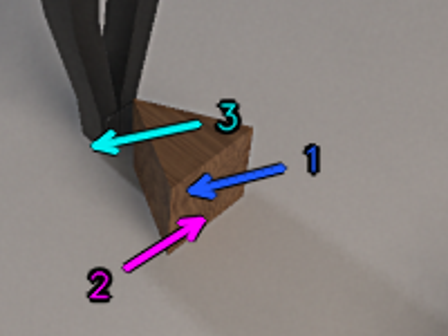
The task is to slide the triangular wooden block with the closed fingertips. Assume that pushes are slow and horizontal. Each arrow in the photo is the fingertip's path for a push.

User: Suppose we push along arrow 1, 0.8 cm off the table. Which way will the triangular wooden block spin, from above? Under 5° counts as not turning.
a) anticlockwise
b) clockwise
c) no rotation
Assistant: b
